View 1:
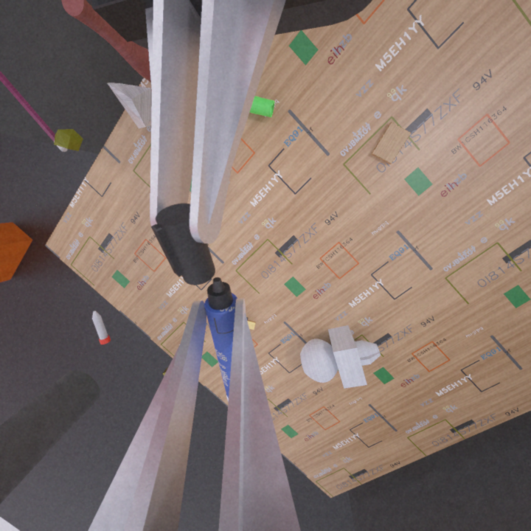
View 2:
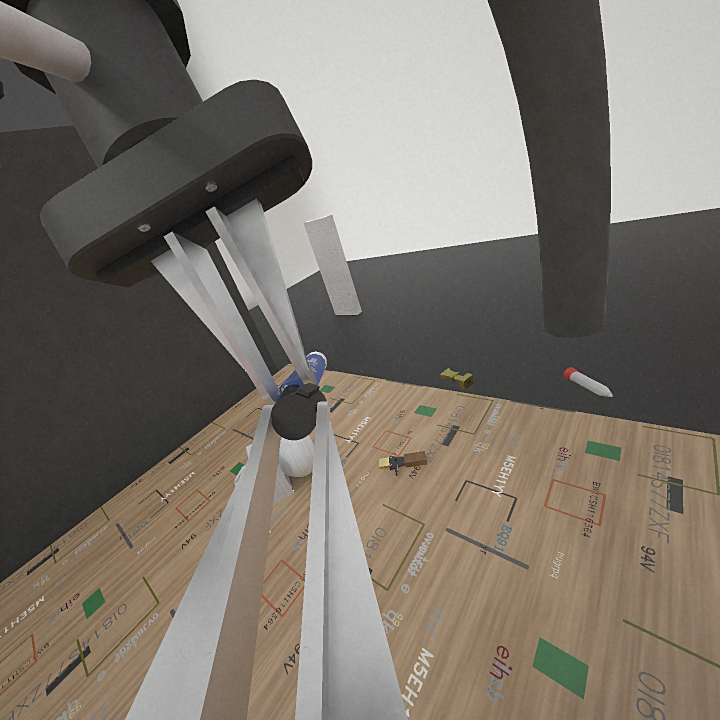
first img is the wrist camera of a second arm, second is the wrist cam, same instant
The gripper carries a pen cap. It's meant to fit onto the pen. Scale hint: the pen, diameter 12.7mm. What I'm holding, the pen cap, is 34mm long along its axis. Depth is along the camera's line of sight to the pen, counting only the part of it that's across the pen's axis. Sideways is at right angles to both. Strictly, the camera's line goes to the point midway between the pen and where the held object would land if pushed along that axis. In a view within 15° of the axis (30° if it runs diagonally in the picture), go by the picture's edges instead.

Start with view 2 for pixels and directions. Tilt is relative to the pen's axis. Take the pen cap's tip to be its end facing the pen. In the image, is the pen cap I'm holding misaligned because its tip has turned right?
Yes

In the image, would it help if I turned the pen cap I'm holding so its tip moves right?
No

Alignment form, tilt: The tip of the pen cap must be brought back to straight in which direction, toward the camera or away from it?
The tip must be brought back 7.8° toward the camera.

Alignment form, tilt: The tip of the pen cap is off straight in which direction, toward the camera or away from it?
The tip is off straight by 7.8° away from the camera.

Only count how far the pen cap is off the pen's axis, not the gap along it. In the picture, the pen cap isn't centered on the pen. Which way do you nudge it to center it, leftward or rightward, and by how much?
Leftward, 8.0 mm

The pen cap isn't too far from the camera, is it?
No, it isn't.

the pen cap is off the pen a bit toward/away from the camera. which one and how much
toward, 5.2 mm
